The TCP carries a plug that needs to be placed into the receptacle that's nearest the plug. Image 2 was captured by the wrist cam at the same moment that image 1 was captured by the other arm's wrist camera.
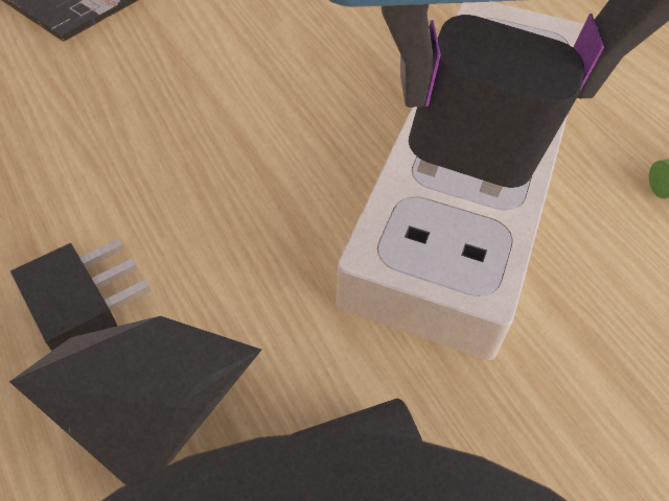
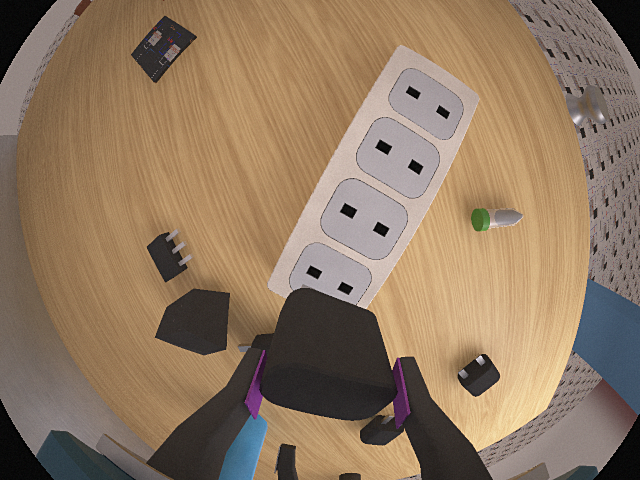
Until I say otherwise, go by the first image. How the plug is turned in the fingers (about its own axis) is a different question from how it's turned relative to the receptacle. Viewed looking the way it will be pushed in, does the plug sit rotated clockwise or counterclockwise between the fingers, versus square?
clockwise
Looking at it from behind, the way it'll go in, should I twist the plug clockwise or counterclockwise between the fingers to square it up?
counterclockwise
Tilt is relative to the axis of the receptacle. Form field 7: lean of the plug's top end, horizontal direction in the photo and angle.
Right, 5°
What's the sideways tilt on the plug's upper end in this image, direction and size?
Right, 5°
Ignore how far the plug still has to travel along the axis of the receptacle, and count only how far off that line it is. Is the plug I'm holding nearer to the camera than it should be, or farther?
It's farther than it should be.
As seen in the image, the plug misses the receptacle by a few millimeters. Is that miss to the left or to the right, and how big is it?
To the left, 1.4 mm
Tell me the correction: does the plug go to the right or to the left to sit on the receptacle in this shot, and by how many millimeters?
To the right, 1.4 millimeters
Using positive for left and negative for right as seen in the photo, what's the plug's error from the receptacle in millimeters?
+1.4 mm
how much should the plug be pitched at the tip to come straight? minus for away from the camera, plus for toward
+4°
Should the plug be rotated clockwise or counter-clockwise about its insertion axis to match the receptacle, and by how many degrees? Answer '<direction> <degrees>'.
clockwise 3
